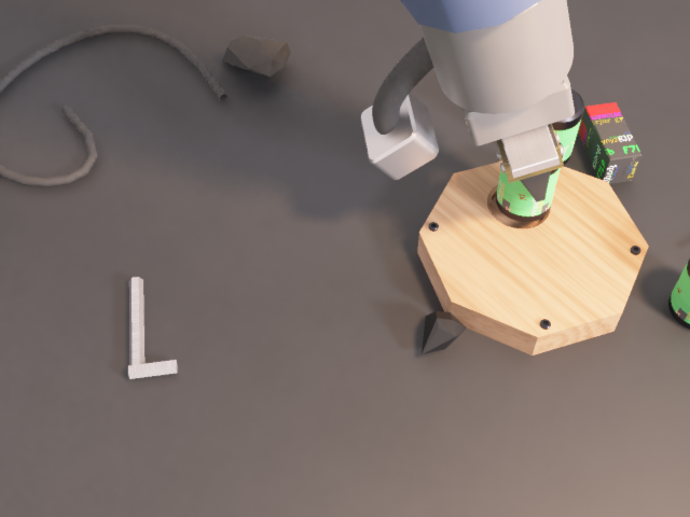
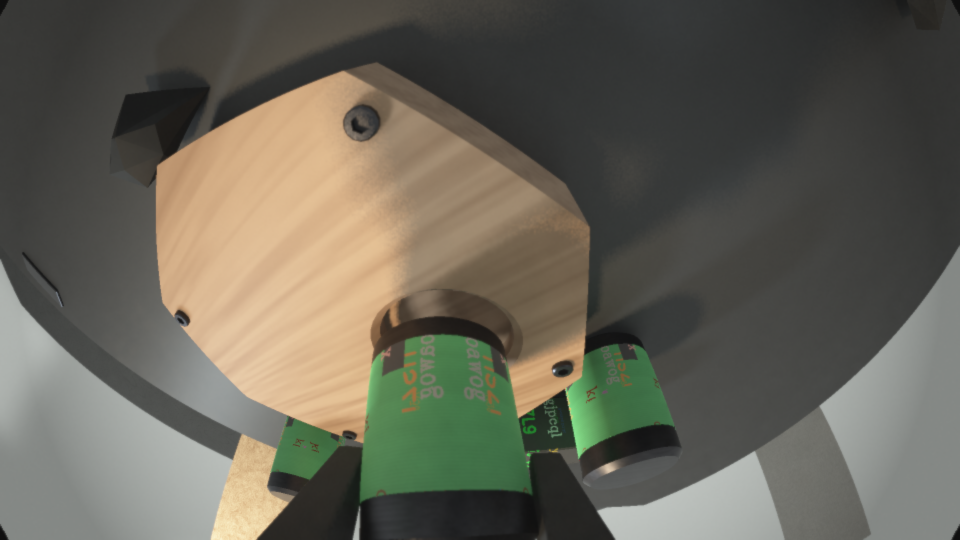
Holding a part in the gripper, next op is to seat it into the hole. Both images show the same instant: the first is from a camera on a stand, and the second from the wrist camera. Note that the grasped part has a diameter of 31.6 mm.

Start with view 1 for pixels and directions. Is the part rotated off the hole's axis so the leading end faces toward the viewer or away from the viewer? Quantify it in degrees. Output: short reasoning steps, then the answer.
If it were straight, the part would be seen about 40° from end-on
It's seen about 45° from end-on
Its rear end leans 45 - 40 = 5° away from the viewer, so its leading end points toward the viewer
Answer: toward, 5°

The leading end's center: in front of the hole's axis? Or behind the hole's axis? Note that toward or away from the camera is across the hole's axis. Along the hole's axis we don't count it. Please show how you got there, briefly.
View 1: leading end at (522,204), hole at (518,203)
View 2: leading end at (439,354), hole at (446,346)
Let g be the gap along the axis, d the offset away from view 1's camera, and s the offset to the right in view 1
s ≈ 2.2 mm
In view 1 it looks 0.1 mm out along the axis: 0.64 g + 0.77 d = 0.1
In view 2 it looks -1.6 mm across the axis (right is positive): 0.95 d - 0.31 s = -1.6
Solving: g = 1.3 mm, d = -1.0 mm
Answer: in front

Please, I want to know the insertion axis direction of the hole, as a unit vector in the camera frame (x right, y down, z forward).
[0.01, 0.58, 0.81]

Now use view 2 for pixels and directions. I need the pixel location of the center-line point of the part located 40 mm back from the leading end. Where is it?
(448,524)

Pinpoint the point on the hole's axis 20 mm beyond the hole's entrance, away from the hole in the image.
(441,420)

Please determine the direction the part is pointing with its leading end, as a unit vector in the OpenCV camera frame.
[-0.10, -0.63, 0.77]

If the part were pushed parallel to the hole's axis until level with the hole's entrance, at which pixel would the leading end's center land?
(439,350)

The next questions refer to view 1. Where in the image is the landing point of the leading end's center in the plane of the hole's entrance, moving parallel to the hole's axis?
(522,205)

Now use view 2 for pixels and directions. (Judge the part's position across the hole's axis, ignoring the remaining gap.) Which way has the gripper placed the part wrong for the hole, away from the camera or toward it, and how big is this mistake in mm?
Away from the camera, 1.8 mm.

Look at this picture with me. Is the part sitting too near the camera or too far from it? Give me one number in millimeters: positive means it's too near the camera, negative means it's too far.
-1.8 mm
